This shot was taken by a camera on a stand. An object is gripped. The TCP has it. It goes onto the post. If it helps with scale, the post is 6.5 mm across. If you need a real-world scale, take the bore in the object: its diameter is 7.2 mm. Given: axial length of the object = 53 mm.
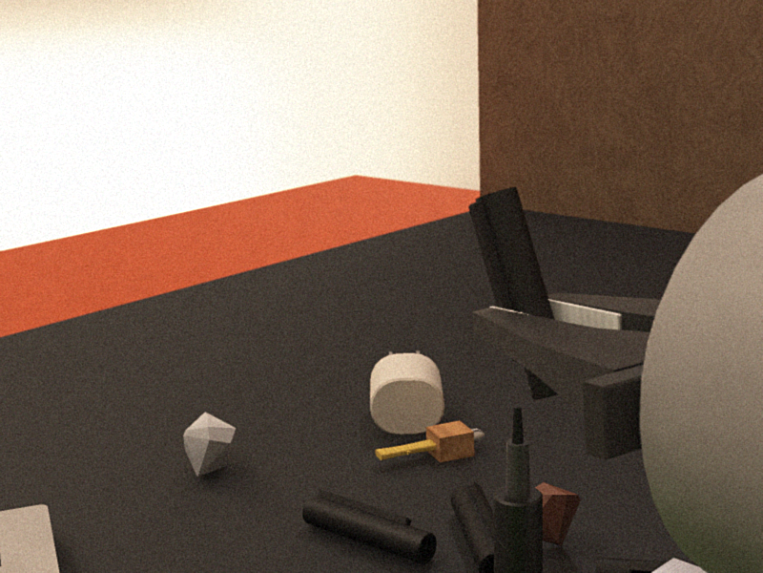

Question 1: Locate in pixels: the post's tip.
(517, 406)
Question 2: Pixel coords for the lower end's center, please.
(553, 393)
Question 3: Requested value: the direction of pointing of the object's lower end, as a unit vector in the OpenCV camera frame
[0.27, 0.96, -0.03]
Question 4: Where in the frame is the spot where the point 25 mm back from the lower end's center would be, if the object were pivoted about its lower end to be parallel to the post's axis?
(553, 298)
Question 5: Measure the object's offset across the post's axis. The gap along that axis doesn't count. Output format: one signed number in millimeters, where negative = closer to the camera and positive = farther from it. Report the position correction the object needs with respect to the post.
10.5
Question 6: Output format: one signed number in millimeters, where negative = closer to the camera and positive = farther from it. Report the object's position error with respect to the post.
-10.5
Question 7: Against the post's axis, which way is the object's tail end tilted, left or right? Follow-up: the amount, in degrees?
16° left
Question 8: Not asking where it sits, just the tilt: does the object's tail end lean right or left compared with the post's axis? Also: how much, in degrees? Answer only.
16° left
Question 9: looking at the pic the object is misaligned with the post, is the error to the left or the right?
to the right
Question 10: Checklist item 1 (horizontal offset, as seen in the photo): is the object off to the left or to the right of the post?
Right
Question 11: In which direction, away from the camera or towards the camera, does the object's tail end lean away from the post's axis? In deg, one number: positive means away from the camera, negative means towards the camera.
15
